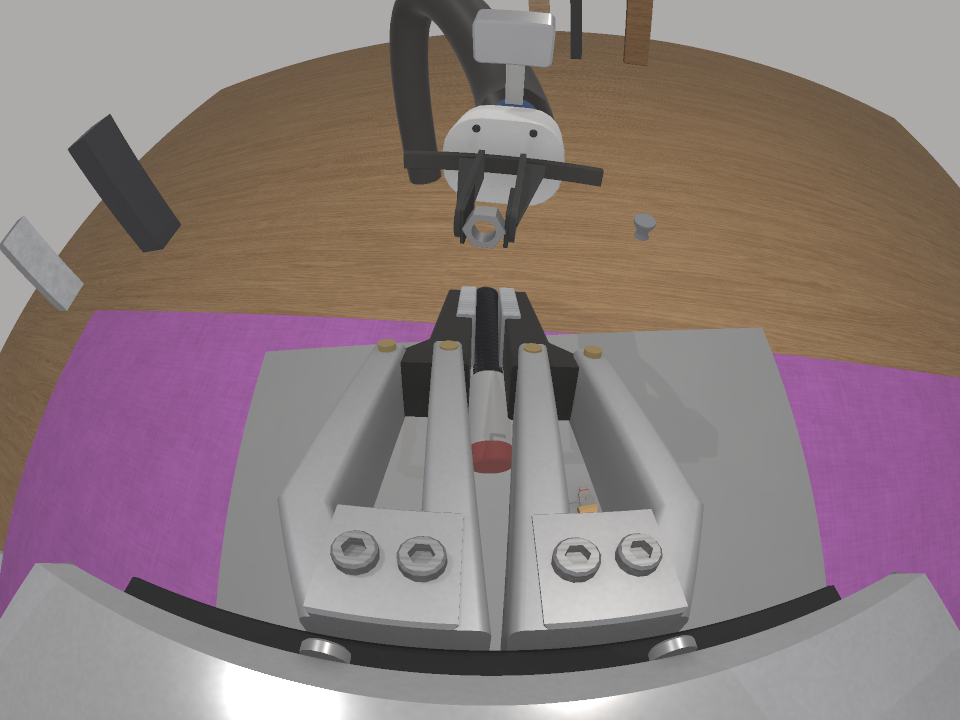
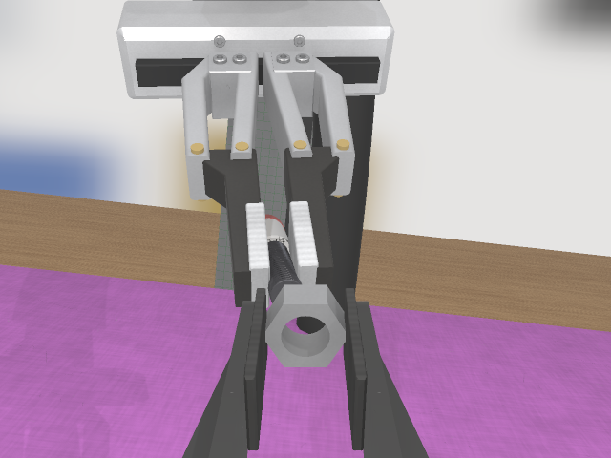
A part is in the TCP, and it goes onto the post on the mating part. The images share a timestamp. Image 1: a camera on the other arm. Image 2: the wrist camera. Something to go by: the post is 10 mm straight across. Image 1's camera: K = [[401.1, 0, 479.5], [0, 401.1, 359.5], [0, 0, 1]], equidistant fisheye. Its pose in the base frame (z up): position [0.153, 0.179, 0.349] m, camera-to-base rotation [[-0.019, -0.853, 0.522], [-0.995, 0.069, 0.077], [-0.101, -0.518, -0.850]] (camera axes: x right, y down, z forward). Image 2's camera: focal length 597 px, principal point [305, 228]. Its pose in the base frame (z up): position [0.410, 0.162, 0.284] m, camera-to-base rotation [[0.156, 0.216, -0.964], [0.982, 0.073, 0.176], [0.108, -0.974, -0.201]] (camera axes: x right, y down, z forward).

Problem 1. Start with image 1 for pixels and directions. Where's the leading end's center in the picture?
[483, 231]

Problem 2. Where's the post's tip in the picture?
[485, 294]

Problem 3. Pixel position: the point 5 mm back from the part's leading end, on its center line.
[485, 226]

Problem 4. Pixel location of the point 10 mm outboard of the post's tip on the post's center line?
[485, 276]

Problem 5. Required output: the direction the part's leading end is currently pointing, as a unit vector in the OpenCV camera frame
[-0.13, 0.72, -0.68]

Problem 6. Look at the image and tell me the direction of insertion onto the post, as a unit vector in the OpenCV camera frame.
[0.01, 0.83, -0.56]

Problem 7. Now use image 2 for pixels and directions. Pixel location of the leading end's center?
[305, 315]

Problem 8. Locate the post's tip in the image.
[287, 296]

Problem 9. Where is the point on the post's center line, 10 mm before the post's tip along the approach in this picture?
[292, 310]

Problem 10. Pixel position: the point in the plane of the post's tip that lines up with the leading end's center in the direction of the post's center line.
[288, 271]

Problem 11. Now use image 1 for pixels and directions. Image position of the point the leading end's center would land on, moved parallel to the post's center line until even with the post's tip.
[485, 281]

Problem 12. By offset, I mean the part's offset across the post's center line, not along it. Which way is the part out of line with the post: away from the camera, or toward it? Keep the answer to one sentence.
It is out of line toward the camera.

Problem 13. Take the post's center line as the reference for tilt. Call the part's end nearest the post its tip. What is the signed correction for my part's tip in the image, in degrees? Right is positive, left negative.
8°

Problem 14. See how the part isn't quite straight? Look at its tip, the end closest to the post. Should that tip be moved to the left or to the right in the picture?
Right

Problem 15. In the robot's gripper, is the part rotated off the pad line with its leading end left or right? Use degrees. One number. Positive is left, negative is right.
0

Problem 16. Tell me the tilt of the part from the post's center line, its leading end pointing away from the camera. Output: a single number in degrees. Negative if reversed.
-9

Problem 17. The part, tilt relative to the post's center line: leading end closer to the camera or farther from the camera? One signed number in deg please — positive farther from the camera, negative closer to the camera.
-9
